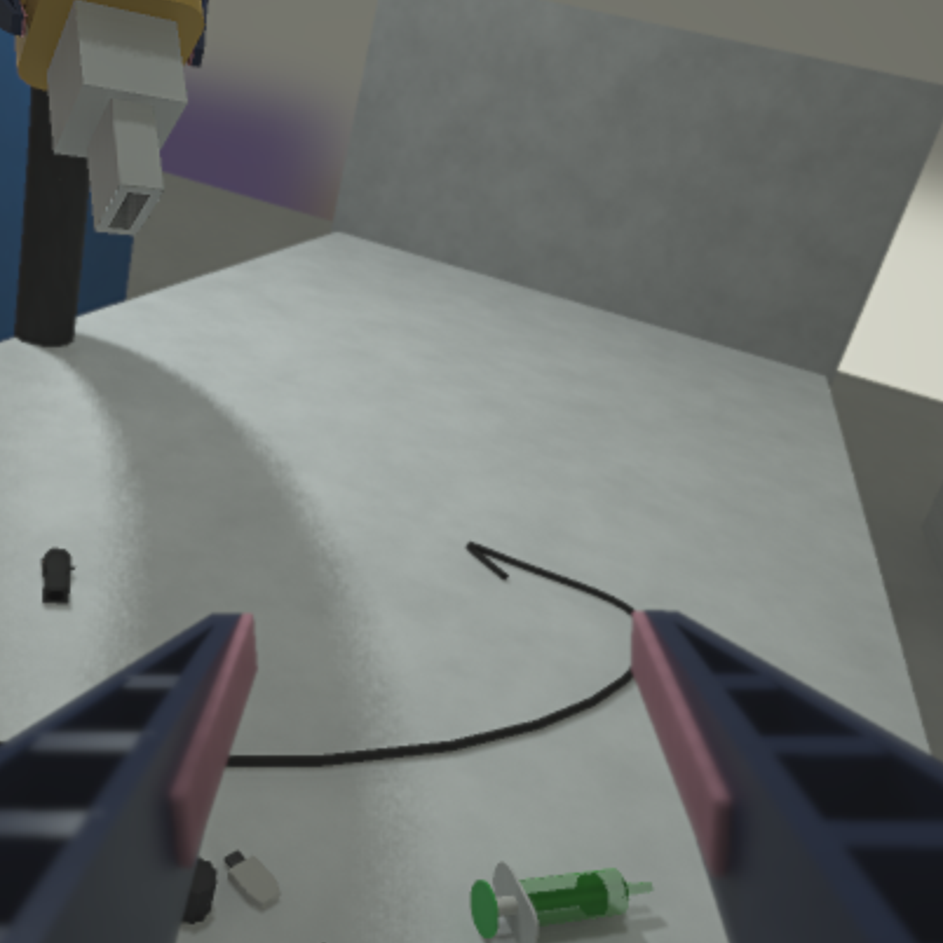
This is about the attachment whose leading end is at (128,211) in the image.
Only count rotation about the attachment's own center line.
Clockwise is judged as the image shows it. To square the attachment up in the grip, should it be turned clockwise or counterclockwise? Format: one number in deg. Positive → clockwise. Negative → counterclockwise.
-2
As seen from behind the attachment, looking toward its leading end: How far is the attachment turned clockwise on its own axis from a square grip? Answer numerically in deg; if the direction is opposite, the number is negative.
-2
